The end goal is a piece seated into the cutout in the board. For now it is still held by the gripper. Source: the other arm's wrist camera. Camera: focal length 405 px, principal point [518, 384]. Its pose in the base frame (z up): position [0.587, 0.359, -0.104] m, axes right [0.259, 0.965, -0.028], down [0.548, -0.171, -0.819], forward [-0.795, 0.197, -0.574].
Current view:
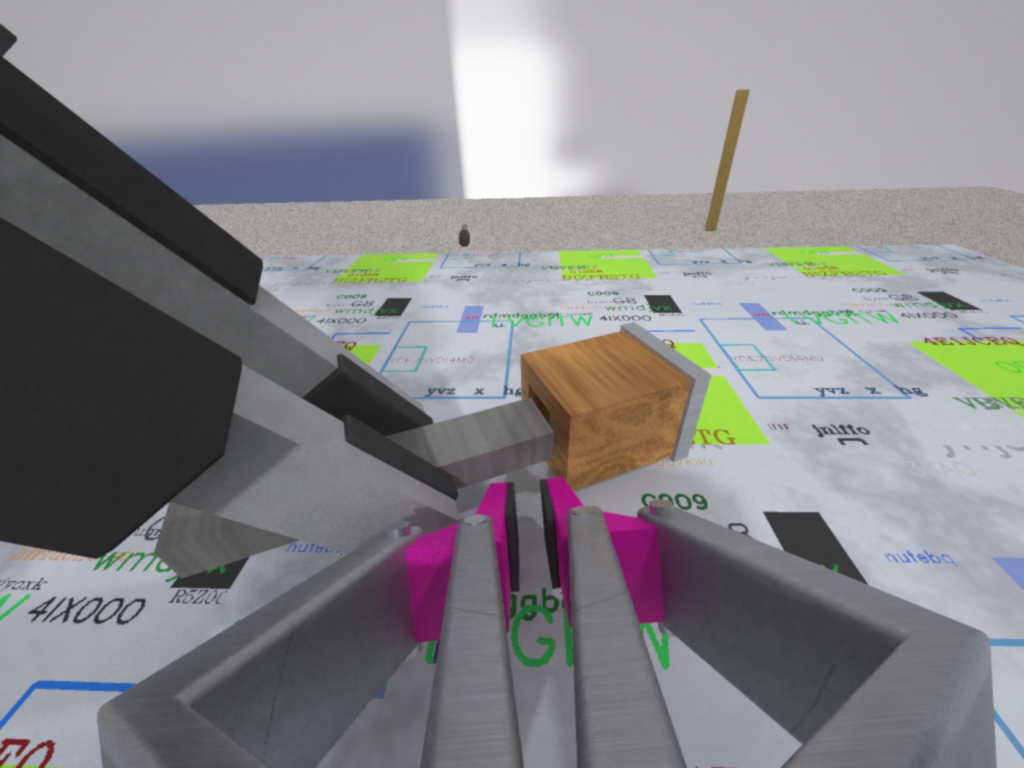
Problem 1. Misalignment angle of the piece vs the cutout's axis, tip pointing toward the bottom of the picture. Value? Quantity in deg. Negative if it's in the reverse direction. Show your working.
Tip at [541, 427]
50 mm back along its center line: [381, 474]
If it were straight, that would be at [381, 474]
The difference has a component of 0.0 px toward the top of the picture
At about 3.54 px/mm, that's 0.0 / 3.54 = 0.0 mm
Its tail end leans asin(0.0 / 50) = 0° that way
Answer: 0
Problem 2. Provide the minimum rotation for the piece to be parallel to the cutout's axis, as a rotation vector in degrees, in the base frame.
[0, 0, 0]
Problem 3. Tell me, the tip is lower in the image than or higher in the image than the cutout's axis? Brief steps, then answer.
Tip at [541, 427], cutout at [538, 411]
Gap along the axis ≈ 4.0 mm
Pushed straight in, it lands at [552, 424]
Its miss has a component of 16.1 px toward the bottom of the picture
Scale that way ≈ 2.99 px/mm
Offset = 16.1 / 2.99 = 5.4 mm
Answer: lower
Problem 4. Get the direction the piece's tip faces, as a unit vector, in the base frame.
[-0.12, 0.99, 0.00]
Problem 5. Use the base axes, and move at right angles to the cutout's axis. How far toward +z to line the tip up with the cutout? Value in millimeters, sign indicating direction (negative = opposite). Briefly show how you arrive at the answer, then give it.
Move toward the bottom of the picture ≈ -5.4 mm, along [0.67, 0.08, -0.73]
Move away from the viewer ≈ 9.8 mm, along [-0.73, -0.09, -0.68]
z: -5.4 × -0.73 + 9.8 × -0.68 = -2.7 mm
Answer: -2.7
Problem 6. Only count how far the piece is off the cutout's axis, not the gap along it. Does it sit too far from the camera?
No.
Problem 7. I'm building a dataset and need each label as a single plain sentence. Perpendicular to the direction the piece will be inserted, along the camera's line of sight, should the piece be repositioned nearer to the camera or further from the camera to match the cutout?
It should be repositioned further from the camera.
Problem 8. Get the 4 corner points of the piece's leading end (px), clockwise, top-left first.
[530, 397], [553, 432], [551, 458], [530, 423]
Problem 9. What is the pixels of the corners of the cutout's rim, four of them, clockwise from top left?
[528, 383], [549, 412], [549, 440], [528, 411]
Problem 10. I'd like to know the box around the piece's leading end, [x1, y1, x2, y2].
[530, 397, 553, 458]
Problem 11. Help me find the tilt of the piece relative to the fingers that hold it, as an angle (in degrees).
57 degrees
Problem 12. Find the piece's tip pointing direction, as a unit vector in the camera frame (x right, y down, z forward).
[0.93, -0.24, 0.29]
